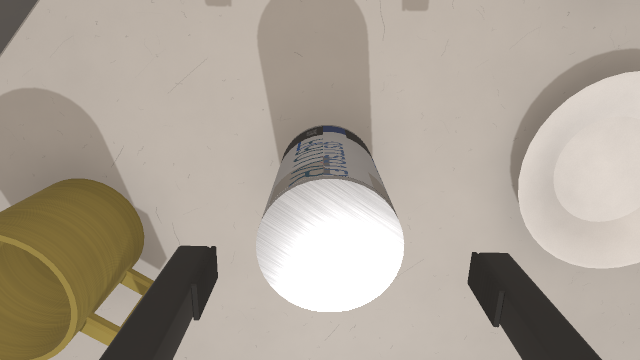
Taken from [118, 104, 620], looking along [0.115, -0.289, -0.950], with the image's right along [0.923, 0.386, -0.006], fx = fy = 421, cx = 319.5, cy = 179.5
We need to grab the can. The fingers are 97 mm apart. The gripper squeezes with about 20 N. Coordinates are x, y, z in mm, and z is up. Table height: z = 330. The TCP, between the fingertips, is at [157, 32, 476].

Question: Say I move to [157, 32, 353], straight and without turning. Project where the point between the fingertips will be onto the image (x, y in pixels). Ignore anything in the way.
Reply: [334, 171]

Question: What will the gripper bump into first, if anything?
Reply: Nothing
